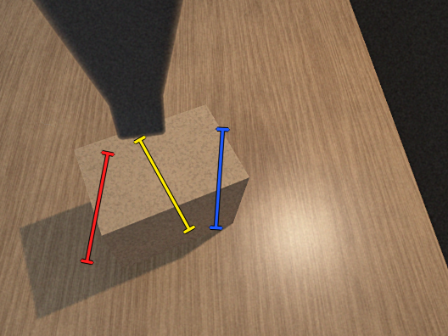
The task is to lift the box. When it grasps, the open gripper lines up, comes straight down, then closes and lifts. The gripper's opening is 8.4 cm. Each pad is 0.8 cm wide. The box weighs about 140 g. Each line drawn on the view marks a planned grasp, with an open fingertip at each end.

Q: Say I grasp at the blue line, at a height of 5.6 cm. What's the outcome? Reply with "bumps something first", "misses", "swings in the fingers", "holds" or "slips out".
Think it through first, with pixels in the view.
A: Open fingertips: [215, 227] and [222, 129]
Way in: clear.
The fingers overlap it by 2.9 cm from their tips.
They meet a corner or a slope.
That's too steep for friction to hold.
Answer: slips out
